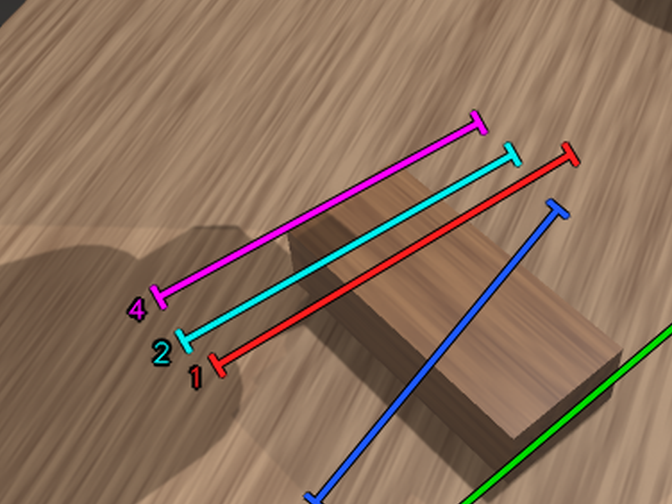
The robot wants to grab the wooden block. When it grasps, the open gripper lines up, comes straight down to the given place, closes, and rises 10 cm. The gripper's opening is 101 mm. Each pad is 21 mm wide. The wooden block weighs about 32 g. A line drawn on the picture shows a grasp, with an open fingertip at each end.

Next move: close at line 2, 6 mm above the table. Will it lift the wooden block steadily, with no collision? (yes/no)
yes
